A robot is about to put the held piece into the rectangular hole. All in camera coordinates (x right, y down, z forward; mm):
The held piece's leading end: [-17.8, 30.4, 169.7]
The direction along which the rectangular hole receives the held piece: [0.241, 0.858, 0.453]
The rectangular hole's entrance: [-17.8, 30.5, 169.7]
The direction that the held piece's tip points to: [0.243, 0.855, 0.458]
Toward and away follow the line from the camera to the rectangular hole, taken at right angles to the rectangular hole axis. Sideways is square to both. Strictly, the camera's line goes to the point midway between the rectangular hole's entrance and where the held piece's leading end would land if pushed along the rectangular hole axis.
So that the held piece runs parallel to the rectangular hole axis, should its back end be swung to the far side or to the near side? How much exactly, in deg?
0 degrees
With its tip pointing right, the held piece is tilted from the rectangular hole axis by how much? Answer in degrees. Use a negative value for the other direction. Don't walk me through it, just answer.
0
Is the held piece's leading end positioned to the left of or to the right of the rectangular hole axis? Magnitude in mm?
0.0 mm
